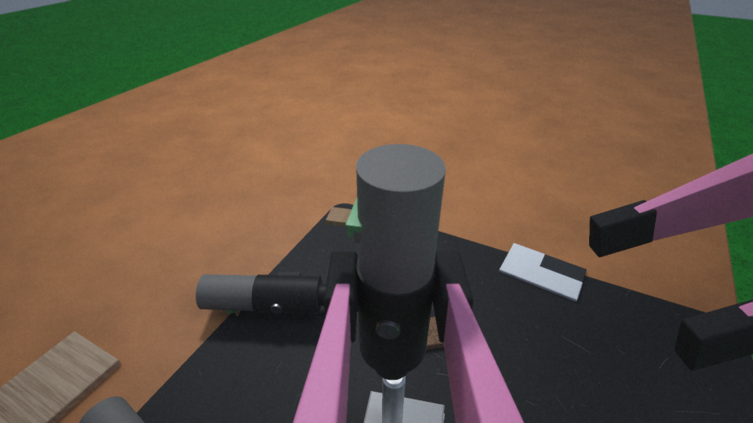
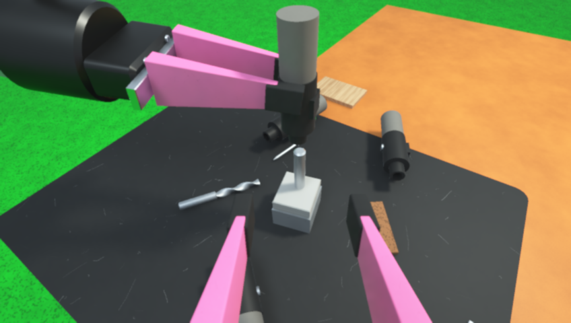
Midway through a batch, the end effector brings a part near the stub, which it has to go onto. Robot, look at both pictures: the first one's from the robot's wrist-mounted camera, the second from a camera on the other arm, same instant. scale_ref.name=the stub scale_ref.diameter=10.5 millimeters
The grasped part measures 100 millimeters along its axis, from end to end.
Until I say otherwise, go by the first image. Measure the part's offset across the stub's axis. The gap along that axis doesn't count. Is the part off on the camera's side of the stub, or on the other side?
the camera's side

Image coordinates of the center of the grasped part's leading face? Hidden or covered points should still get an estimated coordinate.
x=391, y=363

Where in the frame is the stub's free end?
x=394, y=376

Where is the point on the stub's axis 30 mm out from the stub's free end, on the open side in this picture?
x=396, y=336

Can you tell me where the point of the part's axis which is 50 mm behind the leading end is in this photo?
x=395, y=284

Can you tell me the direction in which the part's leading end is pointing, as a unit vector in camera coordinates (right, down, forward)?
[0.00, 0.79, 0.62]

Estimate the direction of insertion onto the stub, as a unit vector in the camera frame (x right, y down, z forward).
[0.00, 0.79, 0.62]

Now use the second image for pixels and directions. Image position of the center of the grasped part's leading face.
x=298, y=138

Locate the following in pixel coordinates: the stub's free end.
x=299, y=150

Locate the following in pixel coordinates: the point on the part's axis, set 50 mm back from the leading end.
x=297, y=86

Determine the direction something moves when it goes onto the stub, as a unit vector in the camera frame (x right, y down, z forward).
[0.03, 0.68, 0.73]

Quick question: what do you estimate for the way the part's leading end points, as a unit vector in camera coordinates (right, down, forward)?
[0.03, 0.68, 0.73]

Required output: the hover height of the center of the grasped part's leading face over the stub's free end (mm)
12.4 mm

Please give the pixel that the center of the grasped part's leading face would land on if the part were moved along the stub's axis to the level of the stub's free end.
x=298, y=149

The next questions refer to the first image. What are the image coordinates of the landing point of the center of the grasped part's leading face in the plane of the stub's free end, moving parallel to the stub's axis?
x=391, y=379
